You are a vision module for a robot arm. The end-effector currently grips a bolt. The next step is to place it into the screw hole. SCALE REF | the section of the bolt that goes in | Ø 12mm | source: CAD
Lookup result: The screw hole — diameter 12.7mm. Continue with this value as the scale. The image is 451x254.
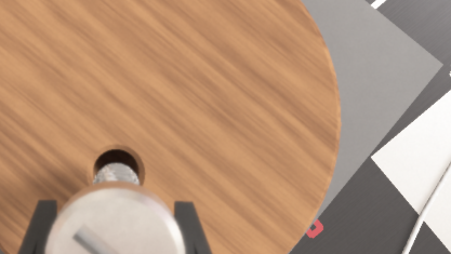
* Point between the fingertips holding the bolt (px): (115, 227)
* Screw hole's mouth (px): (116, 173)
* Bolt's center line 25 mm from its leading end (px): (115, 204)
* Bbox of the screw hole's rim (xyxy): [92, 150, 139, 197]

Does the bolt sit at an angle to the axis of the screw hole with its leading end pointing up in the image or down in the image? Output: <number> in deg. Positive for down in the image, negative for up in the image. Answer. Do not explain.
4.9
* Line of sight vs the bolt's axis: 9.2°
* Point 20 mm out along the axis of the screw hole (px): (115, 192)
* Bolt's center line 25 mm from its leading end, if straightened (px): (115, 214)
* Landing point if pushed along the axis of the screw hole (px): (116, 174)
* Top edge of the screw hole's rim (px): (116, 150)
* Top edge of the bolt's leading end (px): (116, 163)
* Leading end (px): (116, 186)
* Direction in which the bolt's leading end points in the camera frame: [0.01, 0.11, 0.99]
